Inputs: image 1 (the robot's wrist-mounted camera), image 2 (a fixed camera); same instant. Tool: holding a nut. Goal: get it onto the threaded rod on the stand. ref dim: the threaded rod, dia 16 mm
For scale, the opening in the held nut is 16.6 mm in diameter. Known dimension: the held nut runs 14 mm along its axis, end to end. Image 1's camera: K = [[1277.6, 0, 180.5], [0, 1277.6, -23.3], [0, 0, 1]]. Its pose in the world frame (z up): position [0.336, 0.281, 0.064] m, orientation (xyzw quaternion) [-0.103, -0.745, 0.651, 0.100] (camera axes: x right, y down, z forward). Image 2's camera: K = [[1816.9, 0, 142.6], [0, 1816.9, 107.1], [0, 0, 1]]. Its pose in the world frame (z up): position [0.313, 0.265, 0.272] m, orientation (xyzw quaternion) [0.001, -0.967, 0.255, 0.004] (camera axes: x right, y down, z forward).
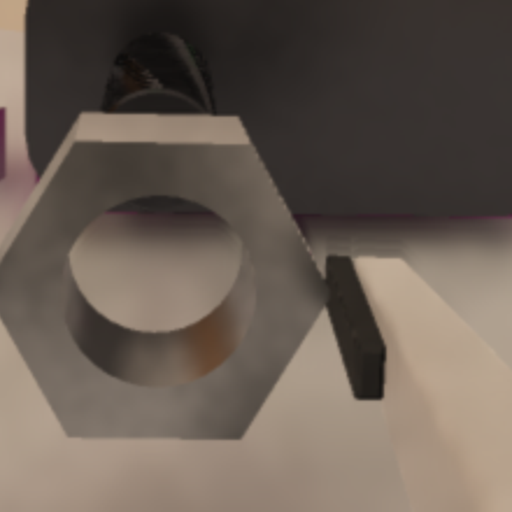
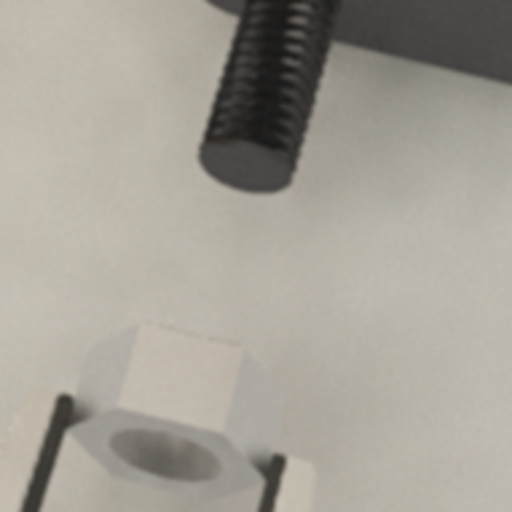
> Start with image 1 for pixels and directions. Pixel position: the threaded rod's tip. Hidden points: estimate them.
(156, 151)
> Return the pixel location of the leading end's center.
(155, 247)
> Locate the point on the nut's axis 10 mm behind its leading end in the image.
(157, 279)
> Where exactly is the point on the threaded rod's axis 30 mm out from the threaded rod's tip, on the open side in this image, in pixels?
(153, 231)
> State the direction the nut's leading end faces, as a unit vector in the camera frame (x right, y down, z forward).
[-0.04, -0.07, 1.00]
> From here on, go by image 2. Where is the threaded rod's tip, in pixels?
(244, 170)
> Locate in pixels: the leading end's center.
(187, 371)
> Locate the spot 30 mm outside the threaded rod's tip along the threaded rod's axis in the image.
(193, 344)
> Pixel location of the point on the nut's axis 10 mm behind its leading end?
(171, 433)
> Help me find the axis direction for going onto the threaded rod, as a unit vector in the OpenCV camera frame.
[0.28, -0.83, 0.48]
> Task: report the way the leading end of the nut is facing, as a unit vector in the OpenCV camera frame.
[0.25, -0.81, 0.53]
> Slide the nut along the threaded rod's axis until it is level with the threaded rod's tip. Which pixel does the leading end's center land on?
(246, 171)
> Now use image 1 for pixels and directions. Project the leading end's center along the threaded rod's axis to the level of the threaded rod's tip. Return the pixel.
(159, 151)
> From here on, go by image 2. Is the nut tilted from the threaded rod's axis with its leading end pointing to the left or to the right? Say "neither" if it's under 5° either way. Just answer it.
neither
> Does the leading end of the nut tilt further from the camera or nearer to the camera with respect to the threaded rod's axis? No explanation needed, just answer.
further
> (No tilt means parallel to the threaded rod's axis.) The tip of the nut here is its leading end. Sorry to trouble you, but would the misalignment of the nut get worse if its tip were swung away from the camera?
Yes
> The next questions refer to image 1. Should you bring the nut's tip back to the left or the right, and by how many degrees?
The right, 2°
